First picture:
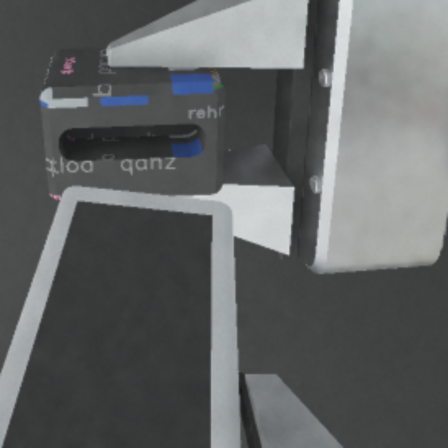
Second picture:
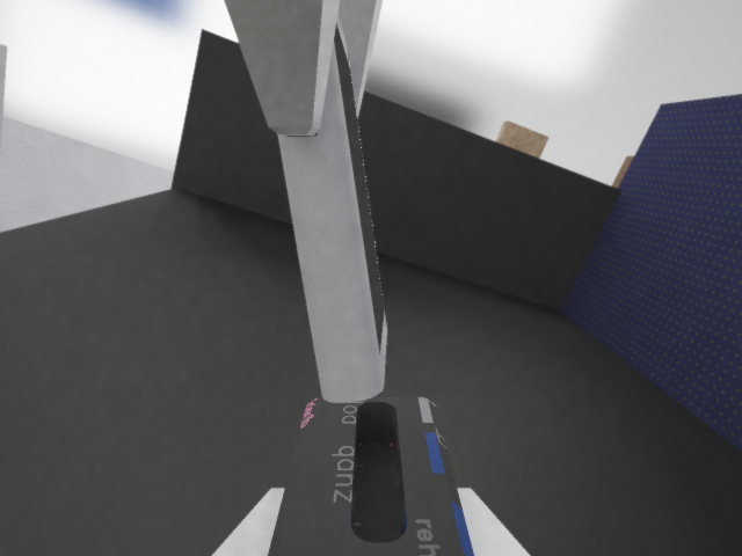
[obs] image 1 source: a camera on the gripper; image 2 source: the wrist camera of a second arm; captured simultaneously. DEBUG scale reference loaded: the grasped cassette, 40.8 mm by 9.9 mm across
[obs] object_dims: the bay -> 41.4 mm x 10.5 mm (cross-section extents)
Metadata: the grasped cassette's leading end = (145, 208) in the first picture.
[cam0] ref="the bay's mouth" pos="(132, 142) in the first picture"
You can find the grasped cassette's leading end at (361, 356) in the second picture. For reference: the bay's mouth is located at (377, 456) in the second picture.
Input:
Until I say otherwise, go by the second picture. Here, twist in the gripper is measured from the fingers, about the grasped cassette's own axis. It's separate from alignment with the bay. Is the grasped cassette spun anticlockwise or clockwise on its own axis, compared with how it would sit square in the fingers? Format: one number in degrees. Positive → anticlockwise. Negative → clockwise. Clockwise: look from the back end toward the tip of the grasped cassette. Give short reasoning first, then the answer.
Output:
Across its tip, its midline runs from (337, 359) to (386, 353)
Square in the fingers, that would run from (337, 358) to (386, 353)
So it's rolled about 1° anticlockwise
So: 1
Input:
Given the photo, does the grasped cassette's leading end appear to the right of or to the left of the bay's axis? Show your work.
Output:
Tip at (361, 356), bay at (377, 456)
Gap along the axis ≈ 26.5 mm
Pushed straight in, it lands at (362, 464)
Its miss has a component of 15.1 px to the left
Scale that way ≈ 4.51 px/mm
Offset = 15.1 / 4.51 = 3.3 mm
So: Left
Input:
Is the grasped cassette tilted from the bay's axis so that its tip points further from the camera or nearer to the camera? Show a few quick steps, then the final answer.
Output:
If it were straight, the grasped cassette would be seen about 61° from end-on
It's seen about 71° from end-on
Its back end leans 71 - 61 = 10° further from the camera, so its tip points nearer to the camera
So: Nearer
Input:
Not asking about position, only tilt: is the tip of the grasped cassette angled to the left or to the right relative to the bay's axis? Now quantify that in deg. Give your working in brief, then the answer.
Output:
Tip at (361, 356)
30 mm back along its center line: (338, 204)
If it were straight, that would be at (360, 204)
The difference has a component of 23.3 px to the left
At about 5.48 px/mm, that's 23.3 / 5.48 = 4.3 mm
Its back end leans asin(4.3 / 30) = 8° that way, so its tip points to the right
So: Right, 8°
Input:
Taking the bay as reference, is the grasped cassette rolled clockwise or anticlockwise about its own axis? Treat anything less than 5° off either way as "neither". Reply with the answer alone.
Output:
neither
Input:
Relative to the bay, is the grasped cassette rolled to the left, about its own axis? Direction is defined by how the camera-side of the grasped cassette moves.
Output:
Yes
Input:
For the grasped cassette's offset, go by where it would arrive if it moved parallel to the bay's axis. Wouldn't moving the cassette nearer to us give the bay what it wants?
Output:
No
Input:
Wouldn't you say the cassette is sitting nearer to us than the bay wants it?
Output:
Yes
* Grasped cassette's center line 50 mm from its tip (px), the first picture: (112, 426)
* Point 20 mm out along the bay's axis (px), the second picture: (377, 378)
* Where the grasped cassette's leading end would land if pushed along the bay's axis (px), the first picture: (140, 153)
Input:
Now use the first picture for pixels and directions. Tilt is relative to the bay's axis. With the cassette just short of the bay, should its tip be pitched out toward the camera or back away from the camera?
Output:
Back away from the camera
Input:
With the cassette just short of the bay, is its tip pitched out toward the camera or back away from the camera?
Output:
Out toward the camera
